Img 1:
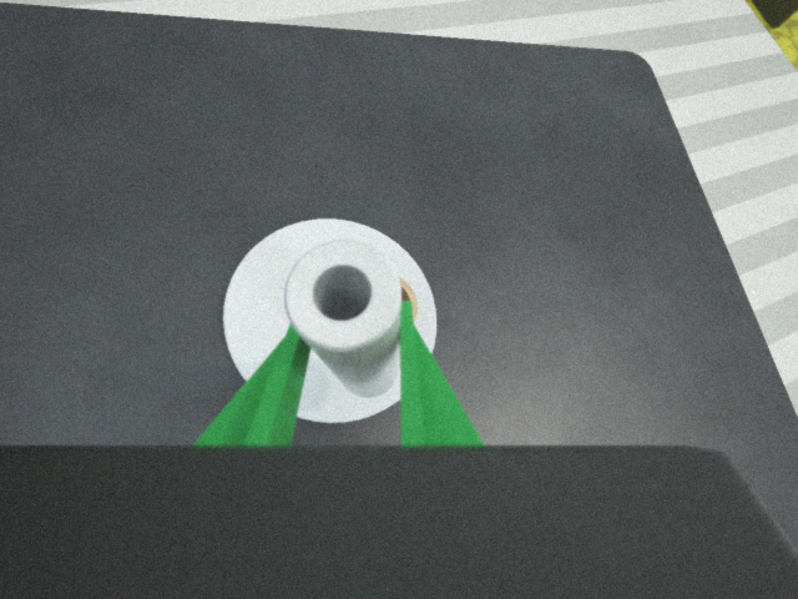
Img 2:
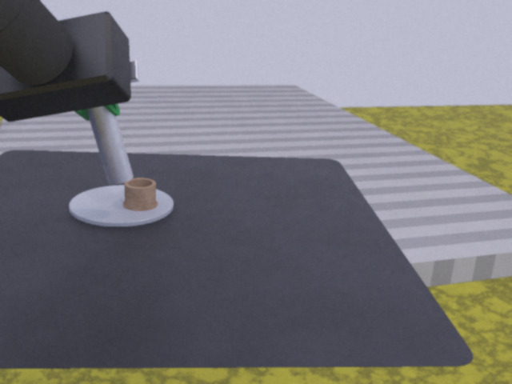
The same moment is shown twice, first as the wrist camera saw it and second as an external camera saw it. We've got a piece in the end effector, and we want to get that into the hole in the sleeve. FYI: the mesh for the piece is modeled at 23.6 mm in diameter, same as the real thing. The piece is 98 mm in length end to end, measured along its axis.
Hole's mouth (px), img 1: (385, 304)
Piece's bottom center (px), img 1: (368, 367)
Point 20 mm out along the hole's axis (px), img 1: (395, 288)
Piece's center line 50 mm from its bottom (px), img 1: (359, 341)
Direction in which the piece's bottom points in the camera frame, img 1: [0.00, 0.30, 0.95]
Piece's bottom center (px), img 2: (120, 179)
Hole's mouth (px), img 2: (140, 183)
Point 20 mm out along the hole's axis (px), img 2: (139, 163)
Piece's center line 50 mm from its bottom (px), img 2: (105, 128)
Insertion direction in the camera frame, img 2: [-0.05, 0.94, 0.35]
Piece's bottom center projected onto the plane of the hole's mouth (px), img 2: (121, 193)
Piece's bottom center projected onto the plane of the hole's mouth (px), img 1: (362, 374)

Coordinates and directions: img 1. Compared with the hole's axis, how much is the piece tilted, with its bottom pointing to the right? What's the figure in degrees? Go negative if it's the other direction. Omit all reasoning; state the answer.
14

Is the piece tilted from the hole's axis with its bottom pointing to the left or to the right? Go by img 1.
Right

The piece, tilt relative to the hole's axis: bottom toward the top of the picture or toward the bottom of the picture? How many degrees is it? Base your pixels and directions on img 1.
Up, 3°

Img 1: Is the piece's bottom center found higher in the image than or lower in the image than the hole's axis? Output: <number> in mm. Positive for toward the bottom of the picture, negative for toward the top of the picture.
32.0

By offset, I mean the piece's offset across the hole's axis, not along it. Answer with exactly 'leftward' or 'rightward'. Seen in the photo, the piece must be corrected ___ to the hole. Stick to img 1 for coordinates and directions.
rightward

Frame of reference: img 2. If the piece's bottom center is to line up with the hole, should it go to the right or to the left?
Right

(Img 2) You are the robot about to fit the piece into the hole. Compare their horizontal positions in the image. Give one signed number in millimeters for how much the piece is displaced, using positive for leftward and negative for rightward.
+18.1 mm
